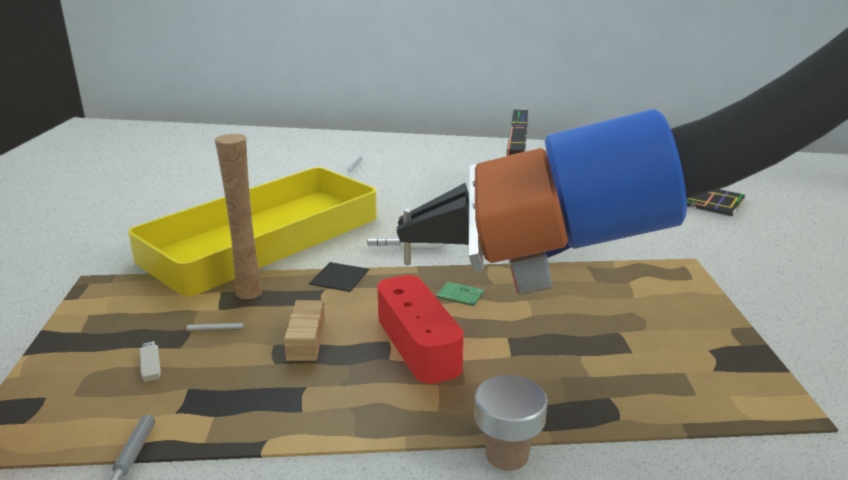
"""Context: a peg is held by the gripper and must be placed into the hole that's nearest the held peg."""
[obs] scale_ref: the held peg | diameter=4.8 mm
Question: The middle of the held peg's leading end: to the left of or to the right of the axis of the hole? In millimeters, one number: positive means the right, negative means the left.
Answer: -0.1
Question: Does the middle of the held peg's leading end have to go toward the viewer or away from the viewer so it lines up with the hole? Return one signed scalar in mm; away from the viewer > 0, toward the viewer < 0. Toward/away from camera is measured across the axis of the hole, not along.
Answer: 6.2
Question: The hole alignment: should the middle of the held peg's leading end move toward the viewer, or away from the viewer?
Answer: Away
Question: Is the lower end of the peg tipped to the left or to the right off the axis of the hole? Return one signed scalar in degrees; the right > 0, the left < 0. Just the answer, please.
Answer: 0
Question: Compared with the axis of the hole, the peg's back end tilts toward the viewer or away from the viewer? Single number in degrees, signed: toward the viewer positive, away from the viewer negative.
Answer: 1
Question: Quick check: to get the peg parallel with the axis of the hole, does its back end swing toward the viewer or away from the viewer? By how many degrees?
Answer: 1° away
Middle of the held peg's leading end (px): [407, 264]
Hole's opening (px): [408, 304]
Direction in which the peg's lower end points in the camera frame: [-0.01, 0.89, 0.46]
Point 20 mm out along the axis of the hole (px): [407, 279]
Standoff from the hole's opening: 34.9 mm
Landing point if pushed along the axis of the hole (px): [408, 308]
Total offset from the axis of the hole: 6.2 mm
